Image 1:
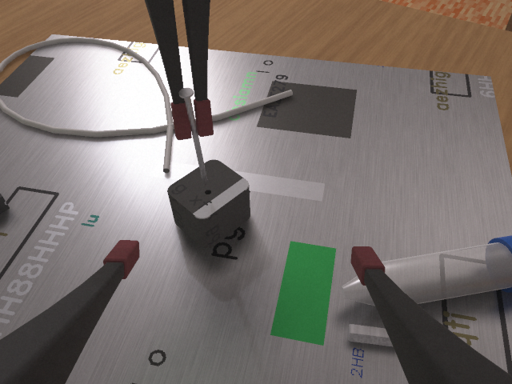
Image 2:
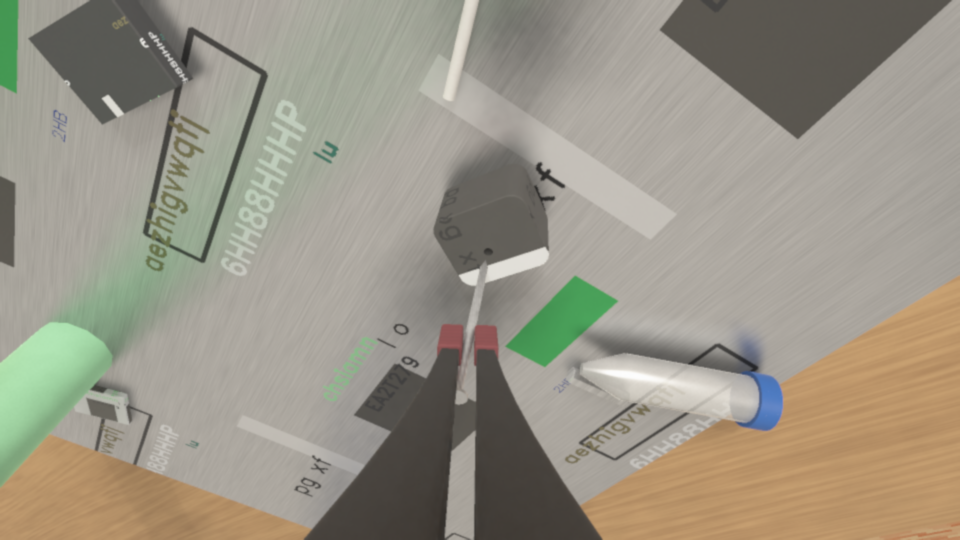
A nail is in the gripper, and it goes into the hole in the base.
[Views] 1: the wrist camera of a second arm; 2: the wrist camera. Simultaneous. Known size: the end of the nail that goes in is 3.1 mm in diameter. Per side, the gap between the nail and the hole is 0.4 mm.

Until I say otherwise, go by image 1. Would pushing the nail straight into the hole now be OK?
Not yet. Swing the nail's rear end 2.3° right and 2.6° farther from the camera, pivoting on its tip. Shift the nail 0.6 mm right. Then push it straight in.
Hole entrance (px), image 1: [208, 192]
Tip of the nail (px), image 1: [205, 185]
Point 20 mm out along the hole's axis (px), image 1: [204, 167]
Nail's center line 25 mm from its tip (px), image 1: [199, 154]
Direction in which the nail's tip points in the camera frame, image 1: [0.06, 0.64, 0.77]
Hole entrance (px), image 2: [488, 251]
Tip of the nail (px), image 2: [485, 260]
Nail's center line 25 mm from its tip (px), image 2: [476, 302]
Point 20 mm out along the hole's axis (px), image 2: [484, 281]
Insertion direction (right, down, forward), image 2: [0.09, -0.60, 0.80]
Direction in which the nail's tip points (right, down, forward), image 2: [0.14, -0.63, 0.77]
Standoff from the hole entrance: 6.4 mm
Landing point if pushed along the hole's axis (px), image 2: [486, 251]
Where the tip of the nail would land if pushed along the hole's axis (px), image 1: [207, 192]

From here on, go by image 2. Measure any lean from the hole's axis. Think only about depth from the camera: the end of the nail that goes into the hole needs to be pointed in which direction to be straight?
Away from the camera

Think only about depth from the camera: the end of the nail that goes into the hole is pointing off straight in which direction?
Toward the camera
